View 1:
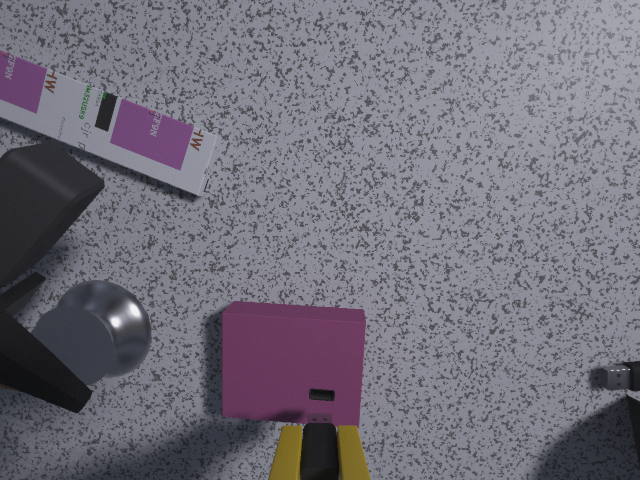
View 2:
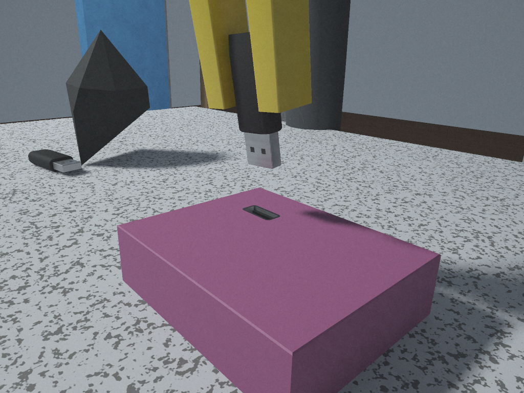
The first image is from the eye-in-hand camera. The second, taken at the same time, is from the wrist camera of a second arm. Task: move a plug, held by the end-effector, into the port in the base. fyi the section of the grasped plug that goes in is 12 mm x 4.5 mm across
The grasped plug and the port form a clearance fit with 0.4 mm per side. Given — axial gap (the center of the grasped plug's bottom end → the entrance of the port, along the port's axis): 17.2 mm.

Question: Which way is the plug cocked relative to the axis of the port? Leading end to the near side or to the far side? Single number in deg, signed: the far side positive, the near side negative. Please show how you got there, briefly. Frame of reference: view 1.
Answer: If it were straight, the plug would be seen about 36° from end-on
It's seen about 29° from end-on
Its rear end leans 36 - 29 = 7° to the near side, so its leading end points to the far side
Answer: +7
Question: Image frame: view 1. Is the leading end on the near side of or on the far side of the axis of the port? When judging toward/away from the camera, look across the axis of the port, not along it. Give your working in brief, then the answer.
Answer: View 1: leading end at (319, 417), port at (321, 394)
View 2: leading end at (264, 164), port at (260, 212)
Let g be the gap along the axis, d the offset away from view 1's camera, and s the offset to the right in view 1
s ≈ 0.1 mm
In view 1 it looks 10.4 mm out along the axis: 0.55 g + 0.84 d = 10.4
In view 2 it looks 16.3 mm out along the axis: 0.93 g + 0.24 d + 0.29 s = 16.3
Solving: g = 17.2 mm, d = 1.1 mm
Answer: Far side
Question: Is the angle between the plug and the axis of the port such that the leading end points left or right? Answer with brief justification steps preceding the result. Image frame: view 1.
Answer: Leading end at (319, 417)
30 mm back along its center line: (319, 457)
If it were straight, that would be at (314, 465)
The difference has a component of 3.9 px right
At about 2.43 px/mm, that's 3.9 / 2.43 = 1.6 mm
Its rear end leans asin(1.6 / 30) = 3° that way, so its leading end points left
Answer: Left
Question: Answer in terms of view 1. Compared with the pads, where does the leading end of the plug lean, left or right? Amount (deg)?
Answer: 0 degrees
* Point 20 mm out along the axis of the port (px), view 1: (319, 419)
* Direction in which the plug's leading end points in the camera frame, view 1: [0.00, -0.03, 1.00]
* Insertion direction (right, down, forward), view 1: [0.07, -0.15, 0.99]
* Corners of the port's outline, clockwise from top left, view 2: (243, 209), (254, 205), (278, 216), (267, 219)
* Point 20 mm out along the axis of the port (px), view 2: (262, 157)
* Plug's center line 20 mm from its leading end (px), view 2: (257, 105)
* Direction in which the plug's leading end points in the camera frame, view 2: [0.11, 0.92, 0.37]
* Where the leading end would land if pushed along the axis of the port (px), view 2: (263, 211)
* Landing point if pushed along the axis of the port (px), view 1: (321, 396)
